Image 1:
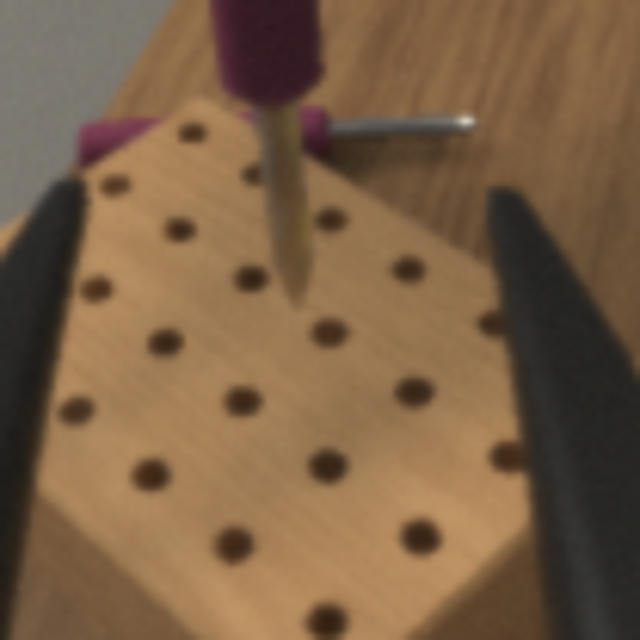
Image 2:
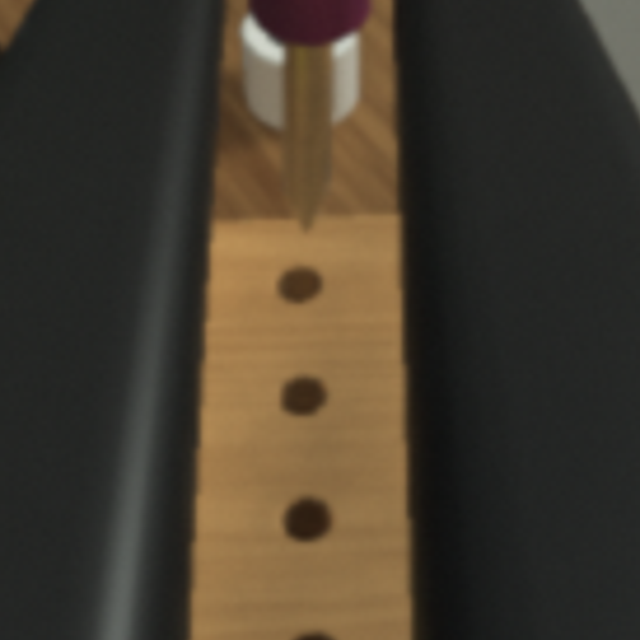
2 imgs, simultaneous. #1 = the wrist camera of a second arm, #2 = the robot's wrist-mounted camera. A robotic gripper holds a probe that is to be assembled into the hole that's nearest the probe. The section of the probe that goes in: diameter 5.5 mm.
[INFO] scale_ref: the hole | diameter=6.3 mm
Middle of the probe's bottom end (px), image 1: (298, 310)
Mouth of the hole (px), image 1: (329, 465)
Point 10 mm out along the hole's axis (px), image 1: (322, 423)
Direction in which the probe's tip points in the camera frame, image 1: [0.06, 0.69, 0.72]
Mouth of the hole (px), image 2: (301, 395)
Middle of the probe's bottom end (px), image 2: (305, 230)
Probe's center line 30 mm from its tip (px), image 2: (308, 52)
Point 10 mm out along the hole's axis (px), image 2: (298, 348)
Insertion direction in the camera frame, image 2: [0.00, 0.77, 0.64]
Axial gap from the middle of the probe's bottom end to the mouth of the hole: 32.6 mm
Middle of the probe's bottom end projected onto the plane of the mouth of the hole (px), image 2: (314, 395)
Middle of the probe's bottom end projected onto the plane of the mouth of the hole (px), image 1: (321, 459)

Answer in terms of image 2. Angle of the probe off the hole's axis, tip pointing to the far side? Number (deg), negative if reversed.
4.2

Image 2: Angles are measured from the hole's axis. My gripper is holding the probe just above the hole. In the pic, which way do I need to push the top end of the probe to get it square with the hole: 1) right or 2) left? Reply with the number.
2

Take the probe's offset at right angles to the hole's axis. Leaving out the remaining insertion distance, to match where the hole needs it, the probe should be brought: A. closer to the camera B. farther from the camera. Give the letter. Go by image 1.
A

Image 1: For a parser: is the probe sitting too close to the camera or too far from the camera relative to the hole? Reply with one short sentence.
It is too far from the camera.

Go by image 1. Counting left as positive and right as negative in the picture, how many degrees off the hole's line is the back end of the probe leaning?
-1.8°

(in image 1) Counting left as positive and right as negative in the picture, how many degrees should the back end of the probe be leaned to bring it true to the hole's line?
1.8°
